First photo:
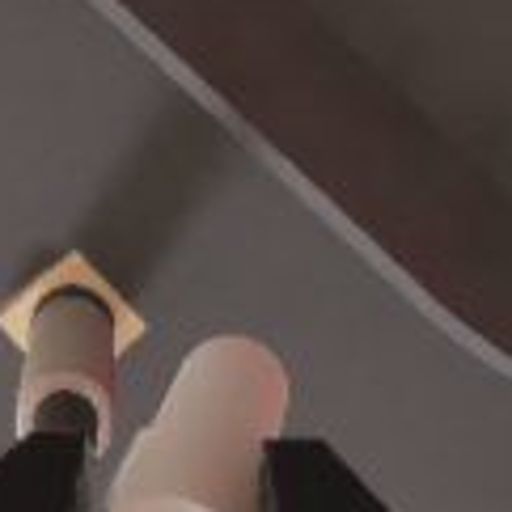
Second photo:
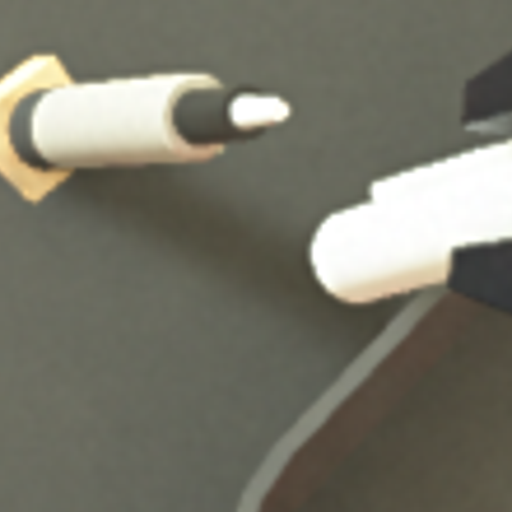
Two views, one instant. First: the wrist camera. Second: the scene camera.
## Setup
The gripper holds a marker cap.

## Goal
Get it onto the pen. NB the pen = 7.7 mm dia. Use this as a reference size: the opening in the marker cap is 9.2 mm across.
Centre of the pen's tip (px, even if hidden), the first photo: (61,481)
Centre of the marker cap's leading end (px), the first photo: (232,389)
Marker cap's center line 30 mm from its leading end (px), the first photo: (202,471)
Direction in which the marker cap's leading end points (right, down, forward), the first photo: [0.09, -0.19, 0.98]
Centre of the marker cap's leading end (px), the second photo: (352,258)
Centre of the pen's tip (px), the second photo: (279,110)
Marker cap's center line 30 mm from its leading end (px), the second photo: (484,220)
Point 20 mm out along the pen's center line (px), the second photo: (358,104)
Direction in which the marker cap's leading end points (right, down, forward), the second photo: [-0.43, 0.13, 0.89]
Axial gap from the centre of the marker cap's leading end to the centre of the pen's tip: 3.0 mm
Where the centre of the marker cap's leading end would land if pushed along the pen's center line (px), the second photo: (340,258)
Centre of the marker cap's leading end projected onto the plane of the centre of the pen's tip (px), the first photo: (230,382)
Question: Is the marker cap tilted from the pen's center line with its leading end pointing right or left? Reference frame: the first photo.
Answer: Right
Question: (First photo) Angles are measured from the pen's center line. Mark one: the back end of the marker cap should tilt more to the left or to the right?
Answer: right
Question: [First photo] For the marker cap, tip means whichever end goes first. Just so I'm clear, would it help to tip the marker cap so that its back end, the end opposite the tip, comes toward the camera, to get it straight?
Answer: No
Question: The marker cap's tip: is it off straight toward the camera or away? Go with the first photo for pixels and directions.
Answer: Away, by 2.2°.
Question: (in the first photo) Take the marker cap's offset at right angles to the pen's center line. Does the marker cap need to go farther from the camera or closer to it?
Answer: Farther from the camera, by 9.2 mm.
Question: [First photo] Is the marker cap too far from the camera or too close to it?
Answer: Too close to the camera, by 9.2 mm.
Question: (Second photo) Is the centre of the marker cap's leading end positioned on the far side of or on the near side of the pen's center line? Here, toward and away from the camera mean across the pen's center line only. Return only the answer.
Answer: Far side
